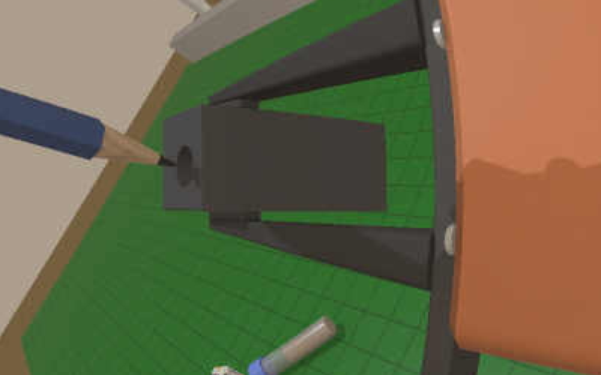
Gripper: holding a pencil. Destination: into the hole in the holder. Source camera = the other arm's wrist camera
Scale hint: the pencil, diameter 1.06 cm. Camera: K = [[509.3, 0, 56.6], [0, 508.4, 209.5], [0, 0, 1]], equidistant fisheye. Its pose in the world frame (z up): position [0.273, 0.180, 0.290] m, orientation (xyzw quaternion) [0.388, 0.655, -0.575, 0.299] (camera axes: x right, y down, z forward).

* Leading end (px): (174, 165)
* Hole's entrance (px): (184, 166)
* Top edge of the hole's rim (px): (184, 145)
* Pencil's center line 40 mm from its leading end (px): (39, 122)
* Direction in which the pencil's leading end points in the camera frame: [0.89, 0.21, 0.40]
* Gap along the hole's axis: 3 mm
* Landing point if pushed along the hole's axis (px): (184, 165)
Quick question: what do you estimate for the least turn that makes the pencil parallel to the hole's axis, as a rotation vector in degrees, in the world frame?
[12, 13, -7]
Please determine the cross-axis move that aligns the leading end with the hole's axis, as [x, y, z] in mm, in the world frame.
[0.3, 0.1, -0.2]
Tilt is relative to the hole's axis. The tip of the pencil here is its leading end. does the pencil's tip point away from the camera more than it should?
yes
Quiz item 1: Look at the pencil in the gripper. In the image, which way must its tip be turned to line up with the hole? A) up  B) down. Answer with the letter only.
A
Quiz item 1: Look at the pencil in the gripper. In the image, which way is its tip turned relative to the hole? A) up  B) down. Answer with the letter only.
B
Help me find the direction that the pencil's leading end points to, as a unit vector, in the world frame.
[-0.31, -0.24, -0.92]
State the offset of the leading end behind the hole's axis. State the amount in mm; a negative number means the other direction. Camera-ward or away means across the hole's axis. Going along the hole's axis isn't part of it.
0
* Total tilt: 19 degrees
